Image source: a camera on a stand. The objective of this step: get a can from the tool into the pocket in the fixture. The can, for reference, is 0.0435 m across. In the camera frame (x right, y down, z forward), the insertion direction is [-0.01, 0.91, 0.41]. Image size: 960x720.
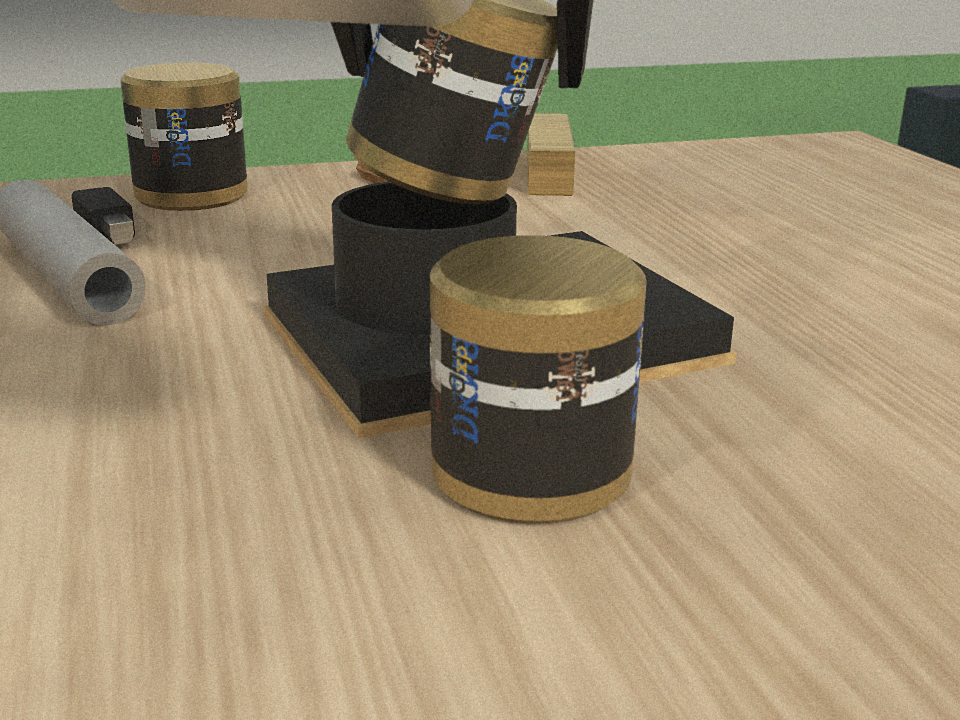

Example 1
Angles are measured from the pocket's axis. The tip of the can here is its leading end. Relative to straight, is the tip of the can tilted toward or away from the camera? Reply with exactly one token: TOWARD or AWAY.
AWAY
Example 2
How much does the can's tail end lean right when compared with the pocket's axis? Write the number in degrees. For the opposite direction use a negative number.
18
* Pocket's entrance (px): (424, 203)
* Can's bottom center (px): (425, 170)
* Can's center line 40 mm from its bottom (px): (473, 20)
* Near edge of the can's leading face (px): (424, 195)
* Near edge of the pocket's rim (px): (424, 229)
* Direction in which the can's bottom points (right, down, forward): [-0.31, 0.85, 0.42]
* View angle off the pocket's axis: 74 degrees
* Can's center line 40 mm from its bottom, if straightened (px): (423, 10)
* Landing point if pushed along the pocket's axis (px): (425, 202)
